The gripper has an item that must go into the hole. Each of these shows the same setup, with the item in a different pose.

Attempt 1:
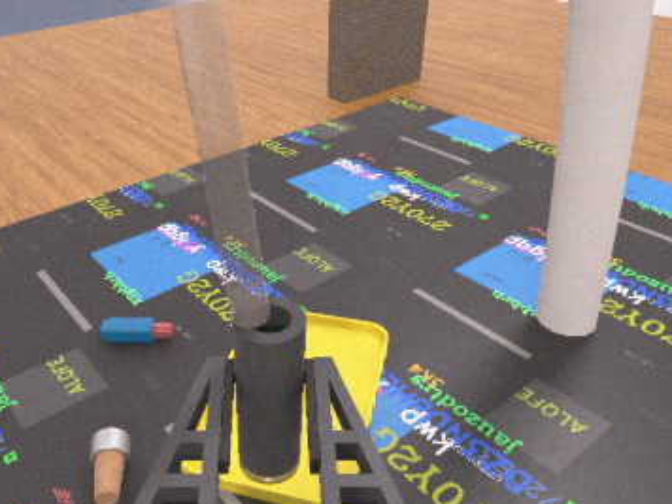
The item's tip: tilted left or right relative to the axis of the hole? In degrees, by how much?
7 deg right
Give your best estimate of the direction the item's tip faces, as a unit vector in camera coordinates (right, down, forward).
[0.12, 0.81, 0.57]

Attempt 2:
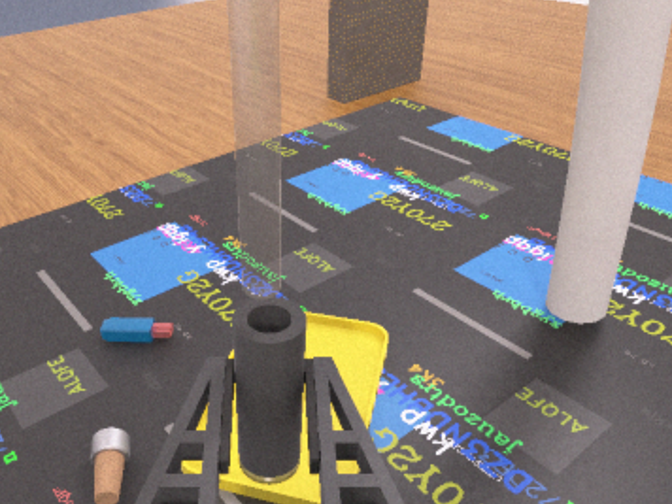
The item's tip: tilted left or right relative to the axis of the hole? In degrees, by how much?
1 deg right
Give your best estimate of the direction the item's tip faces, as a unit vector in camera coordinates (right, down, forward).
[0.02, 0.81, 0.58]

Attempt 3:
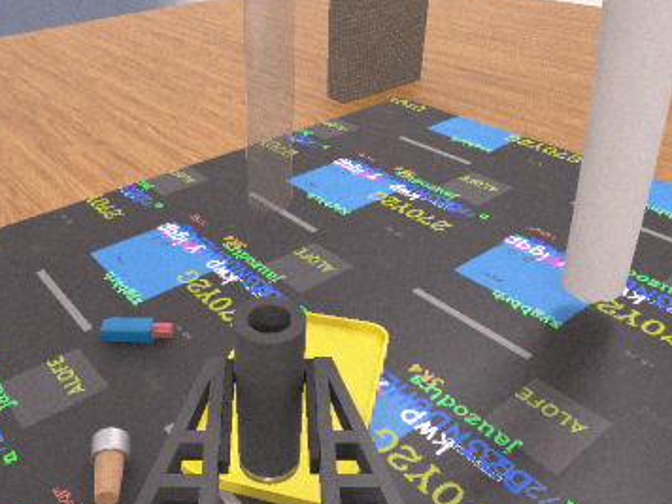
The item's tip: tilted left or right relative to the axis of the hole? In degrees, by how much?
0 deg
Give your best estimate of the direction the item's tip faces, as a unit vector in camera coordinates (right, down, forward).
[0.00, 0.81, 0.59]

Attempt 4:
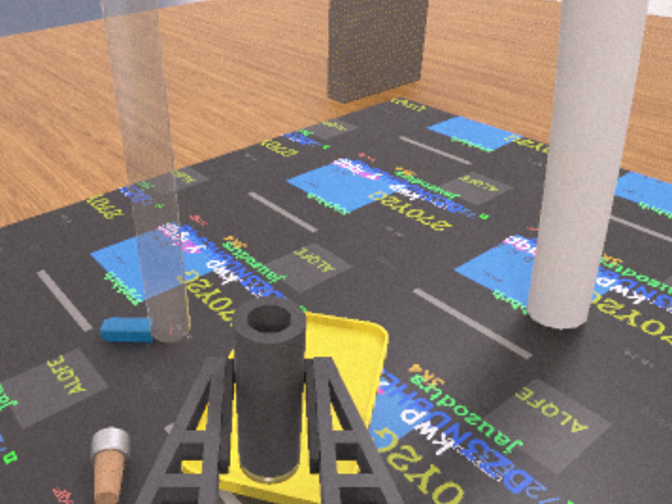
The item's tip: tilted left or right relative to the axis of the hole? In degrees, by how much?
0 deg
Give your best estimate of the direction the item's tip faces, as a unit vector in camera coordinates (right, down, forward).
[0.00, 0.82, 0.58]

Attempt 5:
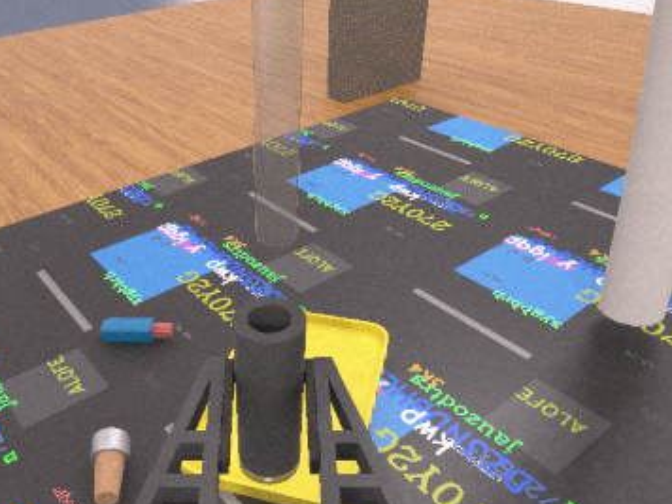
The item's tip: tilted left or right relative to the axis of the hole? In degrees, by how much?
0 deg
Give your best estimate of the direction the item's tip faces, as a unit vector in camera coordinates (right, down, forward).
[0.00, 0.81, 0.59]

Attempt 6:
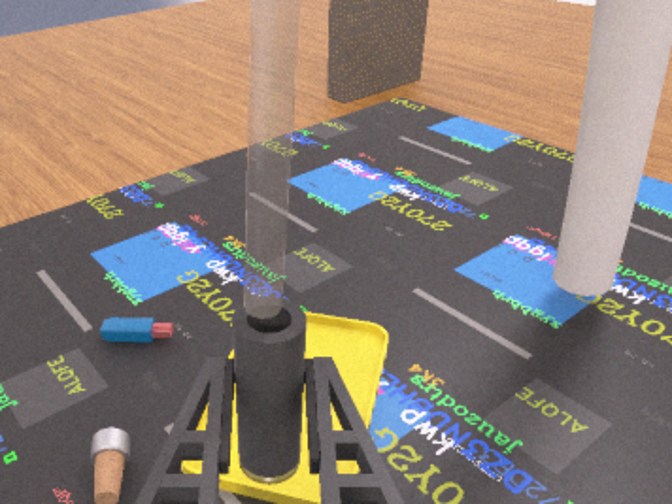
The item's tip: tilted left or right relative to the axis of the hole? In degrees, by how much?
2 deg left
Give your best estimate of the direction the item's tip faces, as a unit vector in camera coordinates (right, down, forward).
[-0.04, 0.85, 0.52]

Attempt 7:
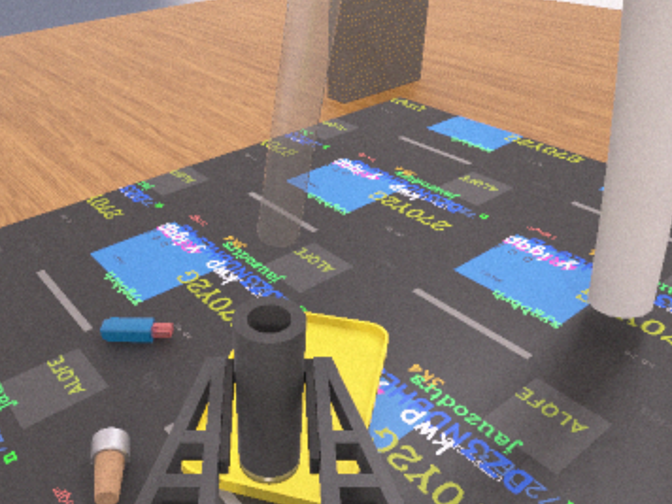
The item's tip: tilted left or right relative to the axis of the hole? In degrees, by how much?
7 deg left
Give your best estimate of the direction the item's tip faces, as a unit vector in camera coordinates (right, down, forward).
[-0.13, 0.81, 0.57]

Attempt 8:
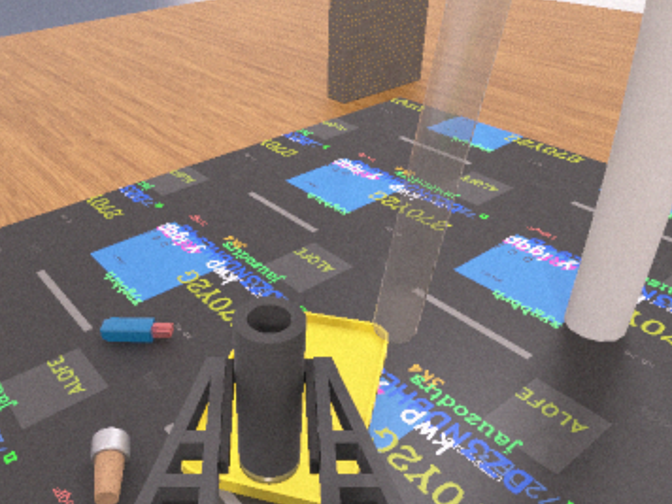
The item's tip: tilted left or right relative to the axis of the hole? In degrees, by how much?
4 deg left
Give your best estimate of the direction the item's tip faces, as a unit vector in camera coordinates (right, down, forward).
[-0.08, 0.80, 0.59]
